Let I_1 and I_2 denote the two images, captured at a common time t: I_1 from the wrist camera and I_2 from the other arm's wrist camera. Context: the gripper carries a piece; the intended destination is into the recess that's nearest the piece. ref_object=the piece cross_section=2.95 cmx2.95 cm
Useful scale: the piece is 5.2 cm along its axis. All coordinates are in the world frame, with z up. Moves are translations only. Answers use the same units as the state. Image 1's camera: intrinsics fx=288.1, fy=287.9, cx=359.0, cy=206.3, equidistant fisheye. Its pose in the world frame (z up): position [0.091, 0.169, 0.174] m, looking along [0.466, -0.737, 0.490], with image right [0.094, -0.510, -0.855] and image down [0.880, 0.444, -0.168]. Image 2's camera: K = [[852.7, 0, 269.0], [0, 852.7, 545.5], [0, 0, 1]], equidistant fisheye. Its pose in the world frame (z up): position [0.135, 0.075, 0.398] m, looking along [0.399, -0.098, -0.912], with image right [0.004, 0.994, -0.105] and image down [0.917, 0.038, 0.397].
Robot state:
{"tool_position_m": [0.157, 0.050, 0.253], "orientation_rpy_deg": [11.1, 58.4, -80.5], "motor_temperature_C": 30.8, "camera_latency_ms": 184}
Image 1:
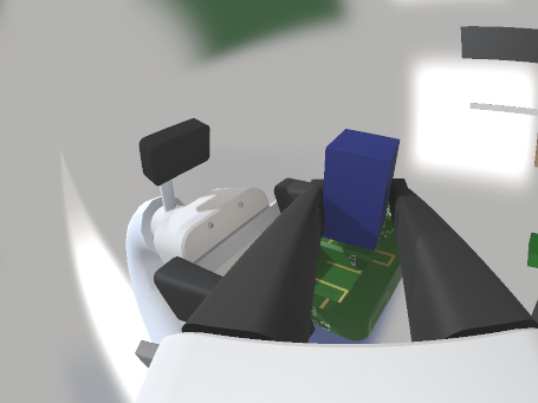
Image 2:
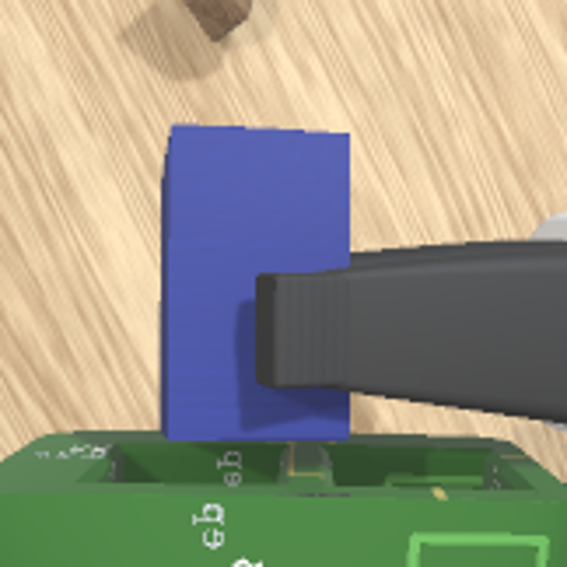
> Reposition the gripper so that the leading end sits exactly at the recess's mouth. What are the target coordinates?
[0.162, 0.040, 0.254]
